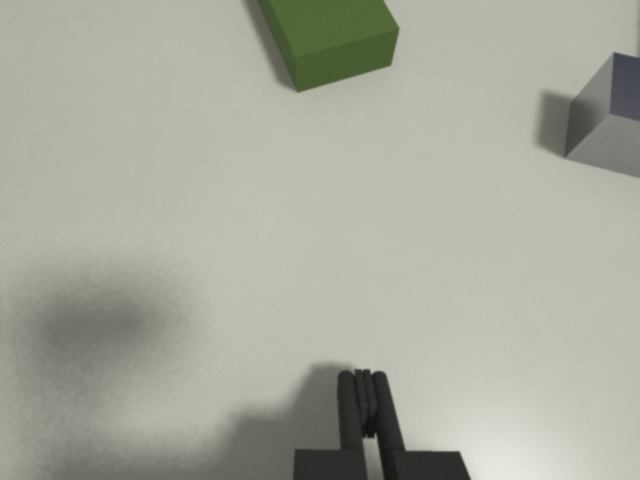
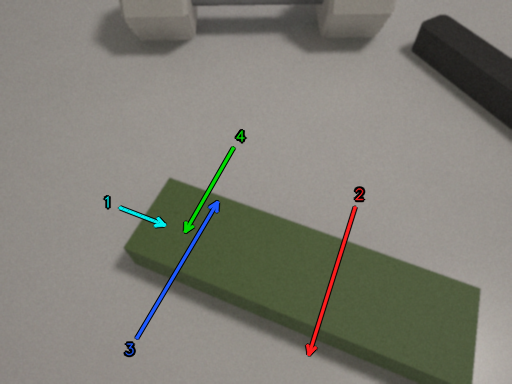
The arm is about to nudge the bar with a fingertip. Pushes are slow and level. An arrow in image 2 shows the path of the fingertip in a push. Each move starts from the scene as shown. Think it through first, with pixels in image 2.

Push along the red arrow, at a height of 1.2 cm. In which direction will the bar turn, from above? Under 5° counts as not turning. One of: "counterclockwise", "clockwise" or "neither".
Center of mass: [294, 275]
Path: [355, 207] to [309, 354]
Looking along the push, its line passes 1.8 cm left of the center of mass.
Pushing on the left turns it clockwise.
Answer: clockwise

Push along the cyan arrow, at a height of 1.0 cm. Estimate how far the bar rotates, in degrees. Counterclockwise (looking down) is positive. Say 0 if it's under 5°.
Center of mass: [294, 275]
Path: [120, 207] to [164, 224]
The line of the push goes through the center of mass.
That leaves almost no lever to turn it.
Answer: 0
